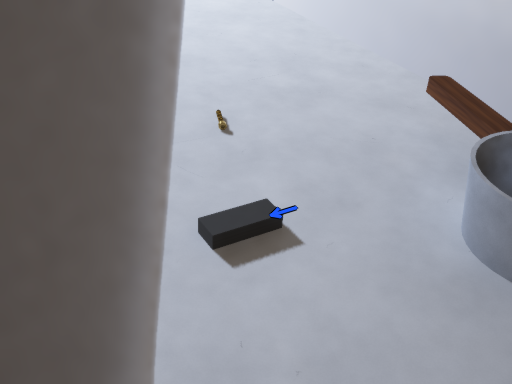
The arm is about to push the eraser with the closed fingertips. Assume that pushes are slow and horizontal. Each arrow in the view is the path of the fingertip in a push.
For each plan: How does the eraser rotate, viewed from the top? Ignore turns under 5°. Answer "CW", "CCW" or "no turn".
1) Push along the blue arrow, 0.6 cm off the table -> no turn
